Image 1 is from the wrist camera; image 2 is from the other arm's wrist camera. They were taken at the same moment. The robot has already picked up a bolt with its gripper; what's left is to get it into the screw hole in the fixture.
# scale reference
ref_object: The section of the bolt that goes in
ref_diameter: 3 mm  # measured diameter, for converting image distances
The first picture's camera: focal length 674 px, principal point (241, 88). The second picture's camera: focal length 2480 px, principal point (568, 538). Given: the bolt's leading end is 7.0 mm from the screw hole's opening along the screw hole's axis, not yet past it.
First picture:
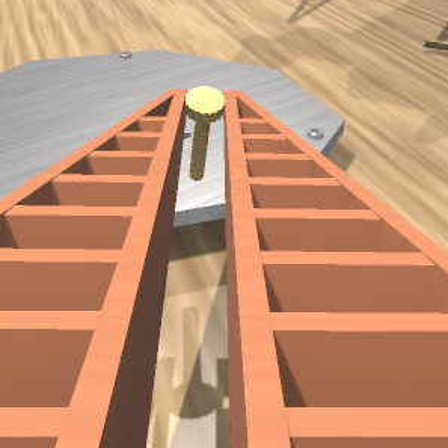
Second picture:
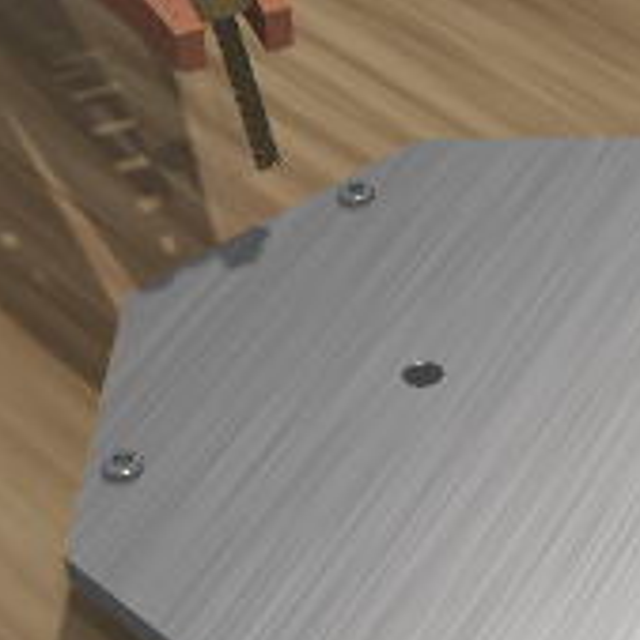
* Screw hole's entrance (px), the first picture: (182, 134)
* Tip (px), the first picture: (196, 175)
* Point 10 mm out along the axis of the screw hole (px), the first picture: (182, 97)
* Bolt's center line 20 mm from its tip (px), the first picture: (205, 100)
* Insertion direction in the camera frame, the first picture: [-0.03, 0.94, 0.35]
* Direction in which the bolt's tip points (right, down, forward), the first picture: [-0.12, 0.74, 0.66]
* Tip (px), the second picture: (269, 166)
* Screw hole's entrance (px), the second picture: (422, 373)
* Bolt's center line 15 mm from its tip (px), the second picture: (229, 38)
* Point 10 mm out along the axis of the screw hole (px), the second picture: (416, 297)
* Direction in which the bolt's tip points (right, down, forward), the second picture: [0.24, 0.88, 0.40]
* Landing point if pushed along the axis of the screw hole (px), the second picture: (275, 217)
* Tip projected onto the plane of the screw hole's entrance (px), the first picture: (195, 206)

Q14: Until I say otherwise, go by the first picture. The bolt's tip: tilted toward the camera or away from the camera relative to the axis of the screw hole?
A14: Away

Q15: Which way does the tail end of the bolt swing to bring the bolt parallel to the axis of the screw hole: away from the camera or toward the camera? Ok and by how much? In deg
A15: Away, 21.2°

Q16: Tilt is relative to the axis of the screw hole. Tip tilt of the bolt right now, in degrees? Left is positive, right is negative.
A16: +3.8°

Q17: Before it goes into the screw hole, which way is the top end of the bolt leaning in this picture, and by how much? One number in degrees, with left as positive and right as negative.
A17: -3.8°

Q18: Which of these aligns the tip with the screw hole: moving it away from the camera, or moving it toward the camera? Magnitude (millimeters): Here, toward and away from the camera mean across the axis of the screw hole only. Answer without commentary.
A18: Away, 34 mm
